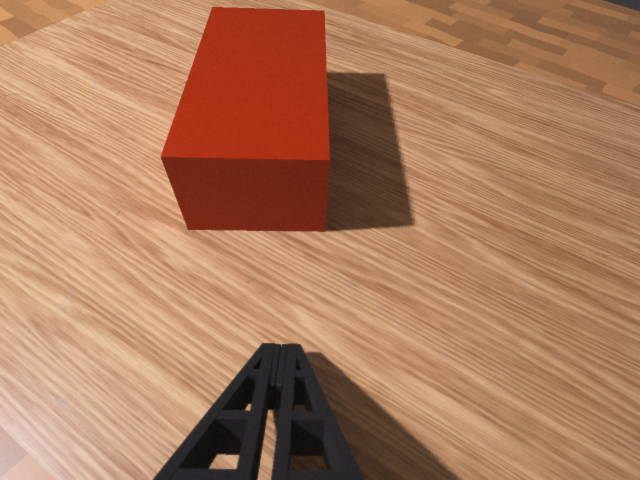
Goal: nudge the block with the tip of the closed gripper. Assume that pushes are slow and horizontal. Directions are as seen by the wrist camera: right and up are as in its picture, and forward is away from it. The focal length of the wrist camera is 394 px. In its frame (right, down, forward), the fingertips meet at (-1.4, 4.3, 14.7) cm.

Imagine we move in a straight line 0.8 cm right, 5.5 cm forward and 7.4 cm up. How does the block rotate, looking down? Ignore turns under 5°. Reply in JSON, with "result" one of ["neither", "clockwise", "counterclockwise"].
{"result": "counterclockwise"}

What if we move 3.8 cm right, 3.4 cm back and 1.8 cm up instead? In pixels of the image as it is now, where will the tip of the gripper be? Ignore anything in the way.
(401, 326)

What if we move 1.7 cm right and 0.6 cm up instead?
(325, 339)
